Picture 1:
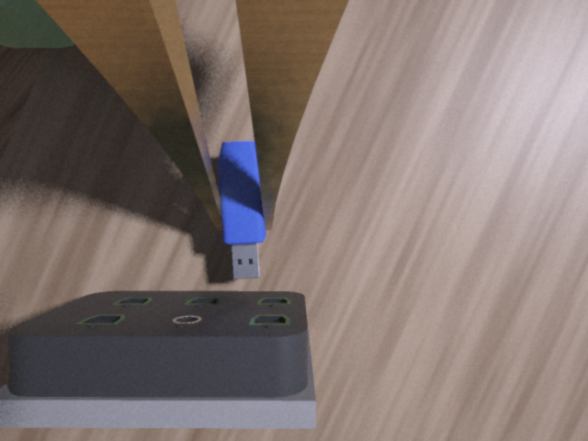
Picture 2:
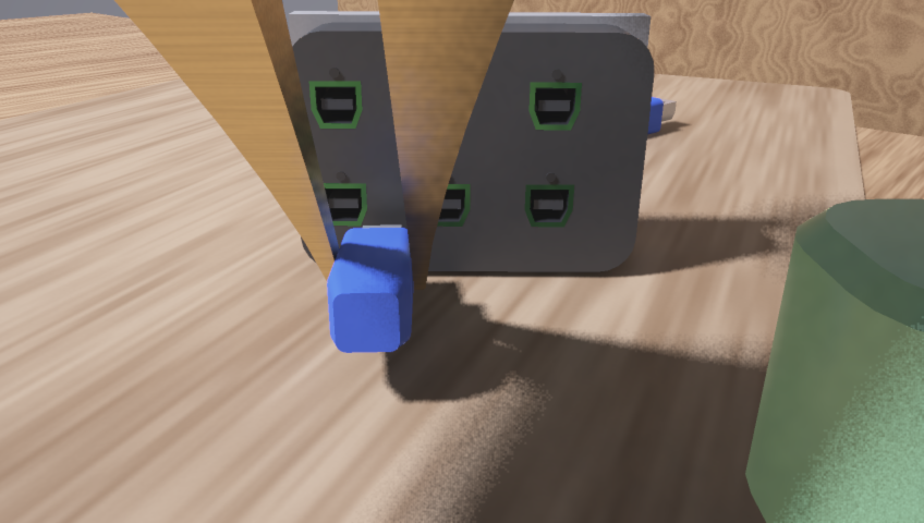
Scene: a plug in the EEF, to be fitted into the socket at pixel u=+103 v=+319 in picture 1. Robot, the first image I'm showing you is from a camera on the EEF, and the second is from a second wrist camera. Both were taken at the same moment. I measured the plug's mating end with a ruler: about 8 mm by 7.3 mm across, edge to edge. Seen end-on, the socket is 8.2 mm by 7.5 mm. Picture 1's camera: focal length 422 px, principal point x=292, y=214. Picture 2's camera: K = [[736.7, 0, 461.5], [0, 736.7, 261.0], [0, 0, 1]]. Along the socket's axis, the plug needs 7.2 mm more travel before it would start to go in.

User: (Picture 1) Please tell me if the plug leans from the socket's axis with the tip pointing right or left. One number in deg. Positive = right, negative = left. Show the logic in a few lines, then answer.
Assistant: Tip at x=247, y=275
30 mm back along its center line: x=242, y=185
If it were straight, that would be at x=247, y=184
The difference has a component of 6.4 px left
At about 3.06 px/mm, that's 6.4 / 3.06 = 2.1 mm
Its tail end leans asin(2.1 / 30) = 4° that way, so its tip points right
Answer: 4
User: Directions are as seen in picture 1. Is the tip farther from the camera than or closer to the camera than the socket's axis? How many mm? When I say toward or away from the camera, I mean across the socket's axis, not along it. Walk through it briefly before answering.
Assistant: Picture 1: tip at x=247, y=275, socket at x=103, y=319
Picture 2: tip at x=383, y=241, socket at x=554, y=106
Let g be the gap along the axis, d the offset away from picture 1's camera, and s the offset to the right in picture 1
s ≈ 41.2 mm
In picture 1 it looks 9.4 mm out along the axis: 0.97 g + 0.24 d - 0.04 s = 9.4
In picture 2 it looks 7.5 mm out along the axis: 0.25 g + 0.94 d - 0.25 s = 7.5
Solving: g = 7.2 mm, d = 17.0 mm
Answer: 17.0 mm farther
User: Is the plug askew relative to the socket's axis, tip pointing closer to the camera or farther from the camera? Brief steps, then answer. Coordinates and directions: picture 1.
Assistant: If it were straight, the plug would be seen about 80° from end-on
It's seen about 75° from end-on
Its tail end leans 80 - 75 = 5° closer to the camera, so its tip points farther from the camera
Answer: farther
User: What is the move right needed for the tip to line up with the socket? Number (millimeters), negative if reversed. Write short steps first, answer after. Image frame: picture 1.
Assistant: Tip at x=247, y=275, socket at x=103, y=319
Gap along the axis ≈ 7.2 mm
Pushed straight in, it lands at x=247, y=297
Its miss has a component of 142.4 px right
Scale that way ≈ 3.46 px/mm
Offset = 142.4 / 3.46 = 41.2 mm
Answer: -41.2
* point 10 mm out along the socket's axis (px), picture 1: x=103, y=282
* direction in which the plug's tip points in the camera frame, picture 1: [0.04, 0.99, 0.13]
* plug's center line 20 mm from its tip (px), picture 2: x=376, y=272
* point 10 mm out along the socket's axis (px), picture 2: x=560, y=118
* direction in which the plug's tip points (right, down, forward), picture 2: [-0.04, -0.31, 0.95]
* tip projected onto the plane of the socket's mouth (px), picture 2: x=386, y=228
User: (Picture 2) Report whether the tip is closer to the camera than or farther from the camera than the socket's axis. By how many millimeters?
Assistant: 26.0 mm farther
